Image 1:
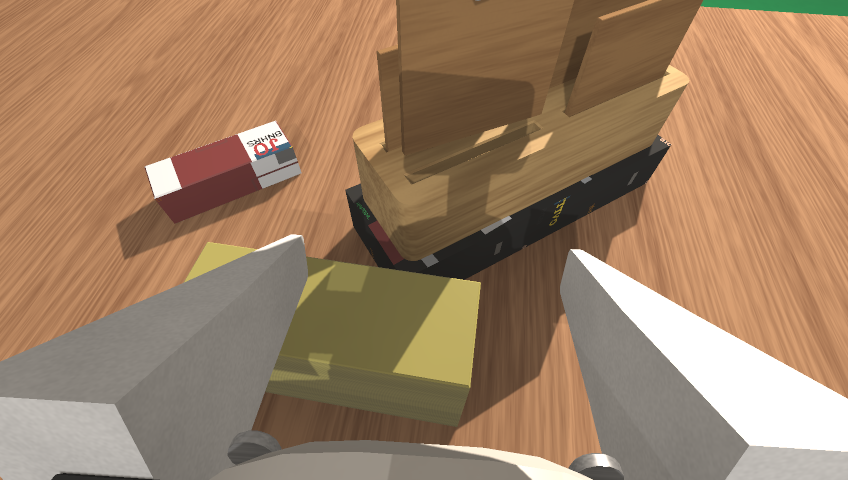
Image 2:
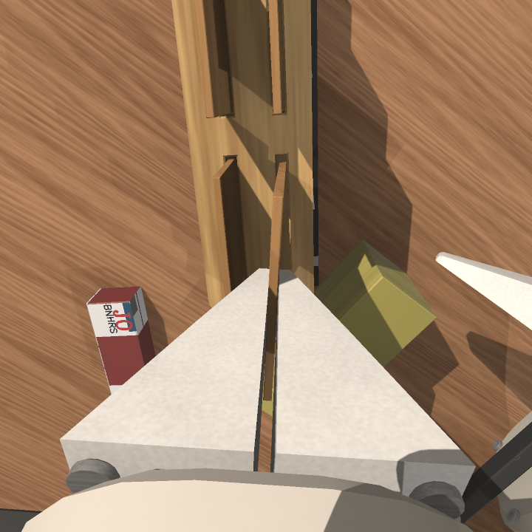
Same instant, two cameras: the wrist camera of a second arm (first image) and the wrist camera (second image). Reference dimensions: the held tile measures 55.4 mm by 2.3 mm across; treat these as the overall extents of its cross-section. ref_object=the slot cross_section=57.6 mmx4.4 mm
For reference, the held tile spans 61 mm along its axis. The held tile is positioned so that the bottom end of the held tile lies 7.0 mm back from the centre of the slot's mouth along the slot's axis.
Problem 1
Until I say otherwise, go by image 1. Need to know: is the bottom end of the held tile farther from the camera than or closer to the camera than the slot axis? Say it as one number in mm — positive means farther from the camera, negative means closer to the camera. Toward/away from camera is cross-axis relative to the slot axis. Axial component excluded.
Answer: +1

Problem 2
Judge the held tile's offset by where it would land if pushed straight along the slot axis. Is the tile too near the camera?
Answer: No

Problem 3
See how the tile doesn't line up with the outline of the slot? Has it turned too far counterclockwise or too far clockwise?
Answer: clockwise

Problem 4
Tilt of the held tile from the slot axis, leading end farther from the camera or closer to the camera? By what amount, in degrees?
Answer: Closer, 1°

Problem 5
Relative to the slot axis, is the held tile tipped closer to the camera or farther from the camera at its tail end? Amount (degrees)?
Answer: Farther, 1°

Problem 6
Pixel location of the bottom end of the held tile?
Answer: (474, 132)

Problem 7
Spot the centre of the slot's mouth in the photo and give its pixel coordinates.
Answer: (477, 150)

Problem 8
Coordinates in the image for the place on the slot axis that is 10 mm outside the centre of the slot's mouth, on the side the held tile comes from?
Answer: (480, 128)

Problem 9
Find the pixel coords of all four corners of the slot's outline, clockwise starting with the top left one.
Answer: (405, 174), (534, 121), (541, 127), (412, 182)

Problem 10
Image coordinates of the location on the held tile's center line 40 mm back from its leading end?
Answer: (491, 15)

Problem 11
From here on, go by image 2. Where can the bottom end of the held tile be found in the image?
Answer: (278, 236)

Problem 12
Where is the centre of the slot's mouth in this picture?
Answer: (283, 229)

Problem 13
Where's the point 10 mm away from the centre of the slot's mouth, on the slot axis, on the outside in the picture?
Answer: (283, 237)

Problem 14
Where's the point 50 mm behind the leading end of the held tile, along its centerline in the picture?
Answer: (273, 291)

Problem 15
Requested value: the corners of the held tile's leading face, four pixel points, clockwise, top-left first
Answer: (279, 161), (286, 162), (278, 301), (272, 301)

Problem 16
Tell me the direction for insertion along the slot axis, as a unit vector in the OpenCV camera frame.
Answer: [0.04, -0.39, 0.92]

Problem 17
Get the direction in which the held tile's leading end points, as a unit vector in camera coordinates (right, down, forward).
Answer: [0.06, -0.37, 0.93]

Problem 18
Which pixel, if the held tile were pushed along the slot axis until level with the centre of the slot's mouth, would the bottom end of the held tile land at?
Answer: (279, 230)

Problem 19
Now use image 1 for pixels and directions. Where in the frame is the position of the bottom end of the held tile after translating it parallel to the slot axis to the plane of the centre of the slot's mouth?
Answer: (472, 147)

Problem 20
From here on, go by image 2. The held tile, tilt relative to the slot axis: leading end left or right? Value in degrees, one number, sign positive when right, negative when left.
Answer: +1
